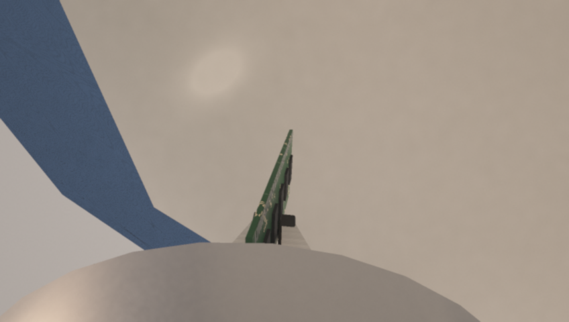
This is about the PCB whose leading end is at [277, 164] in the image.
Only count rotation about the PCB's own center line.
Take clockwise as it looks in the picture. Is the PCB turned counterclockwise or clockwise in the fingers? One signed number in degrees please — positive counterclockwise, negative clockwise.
-6.3
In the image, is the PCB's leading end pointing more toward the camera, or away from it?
Toward
